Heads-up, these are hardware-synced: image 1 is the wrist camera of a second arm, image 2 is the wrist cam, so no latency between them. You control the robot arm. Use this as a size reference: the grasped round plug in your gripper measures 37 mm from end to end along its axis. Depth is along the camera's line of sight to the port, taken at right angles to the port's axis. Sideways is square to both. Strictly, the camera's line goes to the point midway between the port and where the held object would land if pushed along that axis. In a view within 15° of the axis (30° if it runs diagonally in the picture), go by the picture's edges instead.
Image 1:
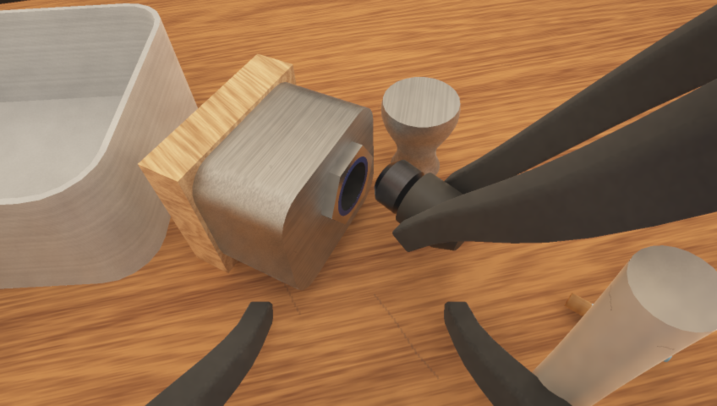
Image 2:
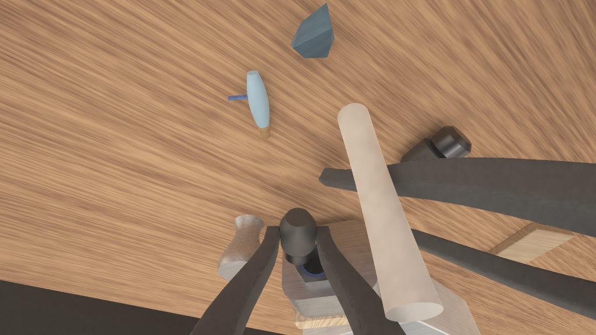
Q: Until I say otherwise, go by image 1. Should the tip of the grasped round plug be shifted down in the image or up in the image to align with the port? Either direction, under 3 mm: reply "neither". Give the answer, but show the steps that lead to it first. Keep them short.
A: Tip at [385, 176], port at [353, 186]
Gap along the axis ≈ 8.0 mm
Pushed straight in, it lands at [366, 169]
Its miss has a component of 20.2 px up in the image
Scale that way ≈ 2.68 px/mm
Offset = 20.2 / 2.68 = 7.5 mm
Answer: down
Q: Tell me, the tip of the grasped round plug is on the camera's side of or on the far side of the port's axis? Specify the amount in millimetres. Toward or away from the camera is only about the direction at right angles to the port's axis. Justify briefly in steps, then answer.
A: Image 1: tip at [385, 176], port at [353, 186]
Image 2: tip at [298, 254], port at [316, 260]
Let g be the gap along the axis, d the offset away from image 1's camera, and s the offset downward in image 1
s ≈ -7.6 mm
In image 1 it looks 9.9 mm out along the axis: 0.94 g + 0.33 d + 0.01 s = 9.9
In image 2 it looks 7.9 mm out along the axis: 0.48 g + 0.83 d + 0.28 s = 7.9
Solving: g = 8.0 mm, d = 7.5 mm
Answer: far side, 7.5 mm
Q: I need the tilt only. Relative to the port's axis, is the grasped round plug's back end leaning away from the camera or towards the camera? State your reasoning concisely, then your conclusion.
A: Tip at [385, 176]
10 mm back along its center line: [406, 191]
If it were straight, that would be at [410, 185]
The difference has a component of 0.5 px towards the camera
At about 0.59 px/mm, that's 0.5 / 0.59 = 0.8 mm
Its back end leans asin(0.8 / 10) = 5° that way, so its tip points away from the camera
Answer: towards
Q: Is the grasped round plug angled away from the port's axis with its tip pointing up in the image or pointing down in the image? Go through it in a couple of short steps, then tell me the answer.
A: Tip at [385, 176]
10 mm back along its center line: [406, 191]
If it were straight, that would be at [410, 185]
The difference has a component of 6.9 px down in the image
At about 2.72 px/mm, that's 6.9 / 2.72 = 2.5 mm
Its back end leans asin(2.5 / 10) = 14° that way, so its tip points up in the image
Answer: up
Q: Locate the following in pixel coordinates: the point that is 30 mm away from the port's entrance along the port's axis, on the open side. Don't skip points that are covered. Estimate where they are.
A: [430, 215]
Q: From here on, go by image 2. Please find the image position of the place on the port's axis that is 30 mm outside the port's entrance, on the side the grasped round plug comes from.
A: [305, 236]
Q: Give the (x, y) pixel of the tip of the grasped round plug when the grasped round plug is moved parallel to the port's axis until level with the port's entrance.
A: [300, 260]
